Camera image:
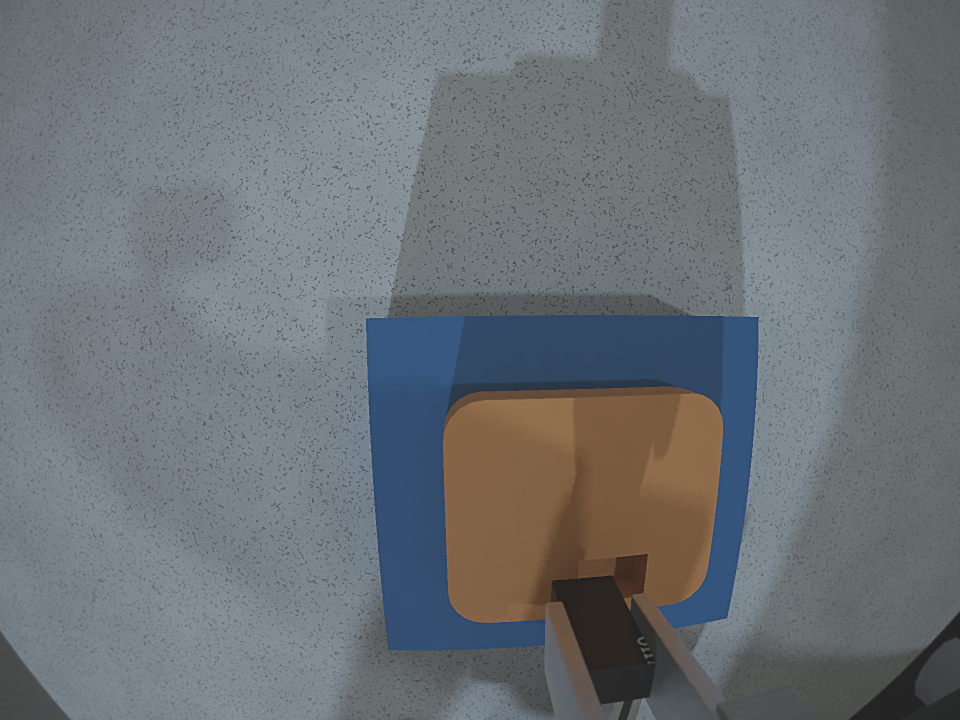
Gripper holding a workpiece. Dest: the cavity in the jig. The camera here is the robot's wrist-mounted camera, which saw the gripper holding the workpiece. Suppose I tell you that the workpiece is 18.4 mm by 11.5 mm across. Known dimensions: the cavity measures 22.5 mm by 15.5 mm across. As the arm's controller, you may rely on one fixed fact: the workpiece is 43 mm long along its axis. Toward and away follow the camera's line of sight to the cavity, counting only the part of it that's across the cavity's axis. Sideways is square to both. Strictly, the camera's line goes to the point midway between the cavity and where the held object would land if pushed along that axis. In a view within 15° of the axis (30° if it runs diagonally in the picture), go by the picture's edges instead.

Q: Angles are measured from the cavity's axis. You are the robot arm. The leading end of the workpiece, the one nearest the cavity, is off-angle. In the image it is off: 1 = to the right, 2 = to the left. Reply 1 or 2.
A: 1

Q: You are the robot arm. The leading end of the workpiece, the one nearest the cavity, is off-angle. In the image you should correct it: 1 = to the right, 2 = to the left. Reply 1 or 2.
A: 2

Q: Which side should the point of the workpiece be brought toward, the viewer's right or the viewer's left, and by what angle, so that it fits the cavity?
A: The viewer's left, 2°

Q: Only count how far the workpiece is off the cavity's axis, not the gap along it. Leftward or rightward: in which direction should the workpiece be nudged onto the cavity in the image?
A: Rightward

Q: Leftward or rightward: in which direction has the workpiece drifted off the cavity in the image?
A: Leftward

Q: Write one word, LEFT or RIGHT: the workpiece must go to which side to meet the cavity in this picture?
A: RIGHT
